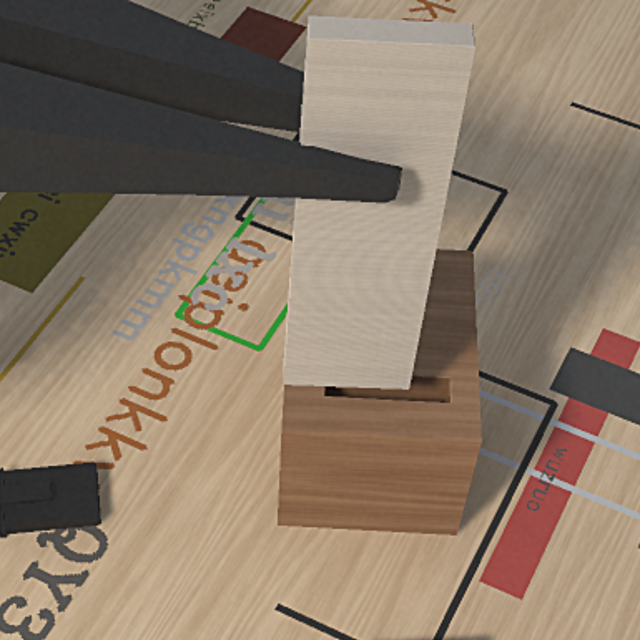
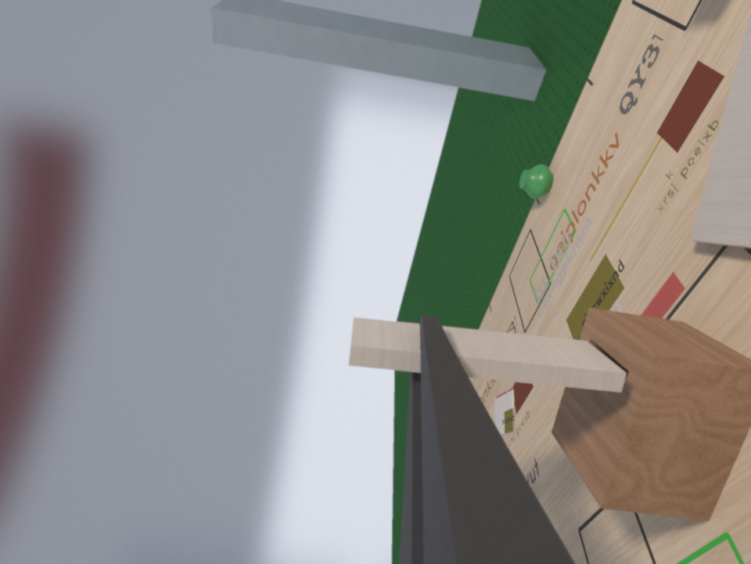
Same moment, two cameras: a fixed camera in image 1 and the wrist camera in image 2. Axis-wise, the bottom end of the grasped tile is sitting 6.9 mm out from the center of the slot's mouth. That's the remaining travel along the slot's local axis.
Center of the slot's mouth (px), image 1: (387, 386)
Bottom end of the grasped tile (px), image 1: (345, 376)
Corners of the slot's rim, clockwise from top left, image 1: (326, 370), (449, 377), (450, 402), (325, 395)
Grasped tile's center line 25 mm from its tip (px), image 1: (356, 300)
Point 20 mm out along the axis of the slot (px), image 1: (396, 331)
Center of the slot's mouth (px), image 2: (604, 362)
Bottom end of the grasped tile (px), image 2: (603, 364)
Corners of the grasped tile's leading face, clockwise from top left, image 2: (587, 340), (627, 373), (622, 392), (583, 357)
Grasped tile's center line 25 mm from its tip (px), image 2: (535, 357)
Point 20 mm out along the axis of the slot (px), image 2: (554, 355)
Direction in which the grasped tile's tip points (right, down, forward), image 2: [0.99, 0.10, 0.04]
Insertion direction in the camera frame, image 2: [0.99, 0.15, 0.07]
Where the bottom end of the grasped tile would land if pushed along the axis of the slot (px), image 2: (621, 367)
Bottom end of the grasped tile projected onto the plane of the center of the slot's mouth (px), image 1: (343, 394)

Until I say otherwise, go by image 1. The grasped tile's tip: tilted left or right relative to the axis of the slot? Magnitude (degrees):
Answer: 0.8 degrees left

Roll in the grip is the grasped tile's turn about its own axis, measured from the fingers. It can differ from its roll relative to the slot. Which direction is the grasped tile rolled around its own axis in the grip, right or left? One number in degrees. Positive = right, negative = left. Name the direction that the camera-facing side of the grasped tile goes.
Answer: 15.6

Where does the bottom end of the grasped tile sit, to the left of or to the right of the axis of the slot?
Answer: Left

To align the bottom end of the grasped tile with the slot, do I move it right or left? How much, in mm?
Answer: 10.1 mm right

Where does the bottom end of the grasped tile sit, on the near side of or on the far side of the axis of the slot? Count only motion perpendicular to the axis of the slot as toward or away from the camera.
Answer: Near side

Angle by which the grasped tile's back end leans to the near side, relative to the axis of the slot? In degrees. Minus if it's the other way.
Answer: -3.0

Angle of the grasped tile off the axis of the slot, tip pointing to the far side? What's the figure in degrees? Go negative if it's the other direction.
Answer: -3.0

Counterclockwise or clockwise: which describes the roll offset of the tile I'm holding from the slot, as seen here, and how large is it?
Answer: Counterclockwise, 2.3°.
